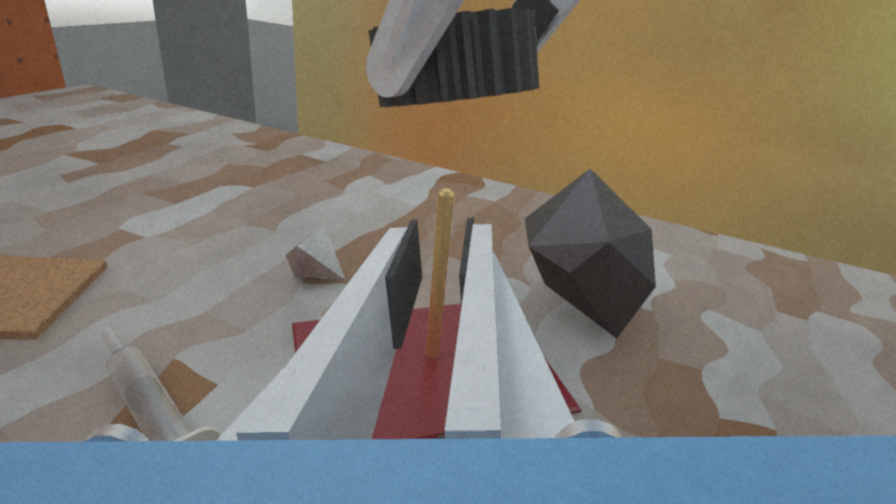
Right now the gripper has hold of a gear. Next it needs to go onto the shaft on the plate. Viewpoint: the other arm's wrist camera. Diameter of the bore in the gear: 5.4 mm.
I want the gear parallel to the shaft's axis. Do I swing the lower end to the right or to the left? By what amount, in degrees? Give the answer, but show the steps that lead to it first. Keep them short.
Lower end at [459, 97]
20 mm back along its center line: [451, 23]
If it were straight, that would be at [465, 23]
The difference has a component of 14.7 px to the left
At about 3.64 px/mm, that's 14.7 / 3.64 = 4.0 mm
Its tail end leans asin(4.0 / 20) = 12° that way, so its lower end points to the right
=> Left, 12°
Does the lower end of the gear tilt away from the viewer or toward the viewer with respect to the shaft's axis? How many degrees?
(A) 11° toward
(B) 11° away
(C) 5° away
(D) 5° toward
A
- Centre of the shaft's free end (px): [446, 190]
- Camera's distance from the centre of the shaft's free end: 17.2 cm
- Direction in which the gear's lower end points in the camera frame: [0.11, 0.95, 0.29]
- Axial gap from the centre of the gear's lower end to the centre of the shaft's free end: 29.5 mm
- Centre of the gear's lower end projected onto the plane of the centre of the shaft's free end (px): [450, 191]
